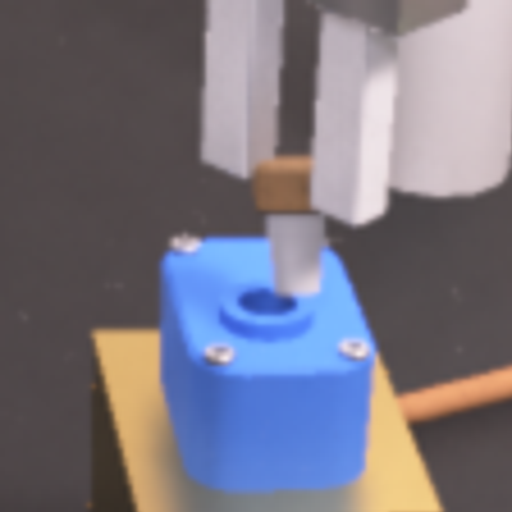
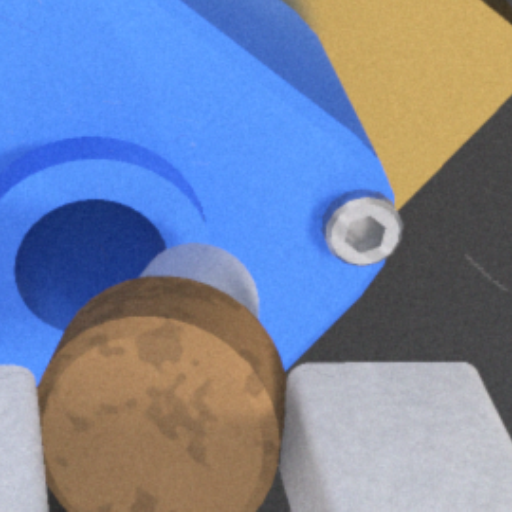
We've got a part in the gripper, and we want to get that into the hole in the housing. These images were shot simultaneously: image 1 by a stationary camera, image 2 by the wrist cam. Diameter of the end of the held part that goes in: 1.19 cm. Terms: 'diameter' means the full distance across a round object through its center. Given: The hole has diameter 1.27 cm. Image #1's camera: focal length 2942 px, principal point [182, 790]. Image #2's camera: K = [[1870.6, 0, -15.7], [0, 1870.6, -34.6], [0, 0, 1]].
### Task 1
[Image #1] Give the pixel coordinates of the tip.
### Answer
[297, 291]
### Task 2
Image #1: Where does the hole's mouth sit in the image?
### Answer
[266, 302]
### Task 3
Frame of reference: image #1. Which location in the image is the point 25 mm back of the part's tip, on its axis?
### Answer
[294, 169]
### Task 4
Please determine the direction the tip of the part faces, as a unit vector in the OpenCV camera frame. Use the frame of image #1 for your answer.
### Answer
[0.03, 0.95, 0.32]
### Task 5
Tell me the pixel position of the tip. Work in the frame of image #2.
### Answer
[197, 300]
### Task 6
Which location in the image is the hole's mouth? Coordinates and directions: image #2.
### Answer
[91, 268]
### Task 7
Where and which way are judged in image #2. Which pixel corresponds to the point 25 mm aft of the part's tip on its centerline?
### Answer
[154, 432]
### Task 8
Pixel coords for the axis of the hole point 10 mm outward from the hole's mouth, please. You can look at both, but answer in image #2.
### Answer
[102, 334]
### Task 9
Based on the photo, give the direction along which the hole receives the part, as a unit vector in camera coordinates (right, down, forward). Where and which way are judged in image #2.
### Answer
[-0.03, -0.35, 0.93]
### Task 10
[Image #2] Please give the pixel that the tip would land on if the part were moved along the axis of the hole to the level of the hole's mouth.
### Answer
[188, 266]
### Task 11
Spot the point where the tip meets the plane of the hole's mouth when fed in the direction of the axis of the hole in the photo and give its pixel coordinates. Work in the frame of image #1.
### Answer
[295, 315]
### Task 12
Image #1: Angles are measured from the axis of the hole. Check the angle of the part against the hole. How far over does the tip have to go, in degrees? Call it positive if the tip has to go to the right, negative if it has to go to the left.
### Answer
-5°
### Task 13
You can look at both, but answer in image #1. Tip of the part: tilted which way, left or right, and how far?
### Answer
5° to the right
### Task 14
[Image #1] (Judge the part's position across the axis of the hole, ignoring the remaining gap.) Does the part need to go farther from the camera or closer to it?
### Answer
Farther from the camera, by 5.0 mm.
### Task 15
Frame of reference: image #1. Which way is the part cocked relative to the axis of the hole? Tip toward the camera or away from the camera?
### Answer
Toward
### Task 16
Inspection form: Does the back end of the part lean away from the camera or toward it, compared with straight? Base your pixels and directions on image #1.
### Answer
The back end leans 17° away from the camera.
